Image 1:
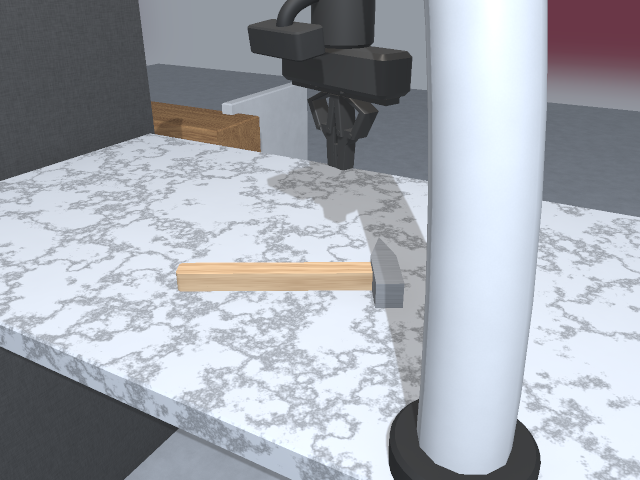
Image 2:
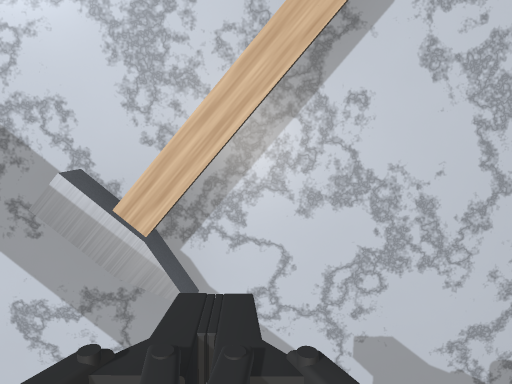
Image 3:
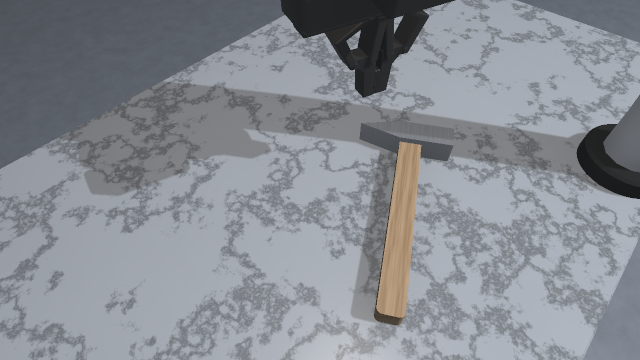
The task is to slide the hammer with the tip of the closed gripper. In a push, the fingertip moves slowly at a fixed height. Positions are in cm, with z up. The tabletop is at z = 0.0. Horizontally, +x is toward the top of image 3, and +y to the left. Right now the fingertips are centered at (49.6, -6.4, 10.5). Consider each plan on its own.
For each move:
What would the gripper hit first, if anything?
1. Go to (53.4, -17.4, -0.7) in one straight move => The hammer
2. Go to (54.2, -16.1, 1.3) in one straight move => The hammer
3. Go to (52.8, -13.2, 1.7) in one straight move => The hammer
